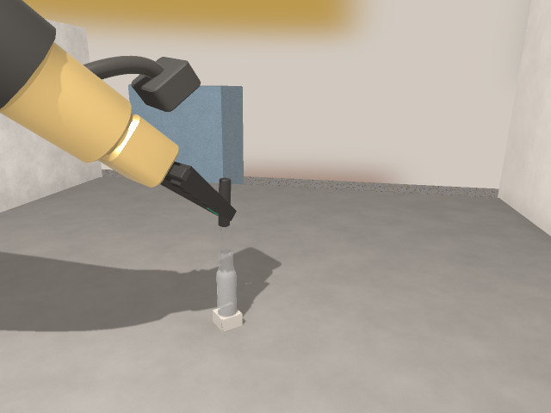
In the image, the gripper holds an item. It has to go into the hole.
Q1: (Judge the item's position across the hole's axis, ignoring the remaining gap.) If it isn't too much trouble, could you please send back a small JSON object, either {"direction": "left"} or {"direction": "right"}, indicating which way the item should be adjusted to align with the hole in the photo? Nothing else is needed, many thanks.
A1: {"direction": "right"}
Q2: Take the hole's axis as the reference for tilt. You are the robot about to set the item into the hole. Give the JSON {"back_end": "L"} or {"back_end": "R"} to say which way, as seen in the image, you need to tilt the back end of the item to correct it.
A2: {"back_end": "L"}
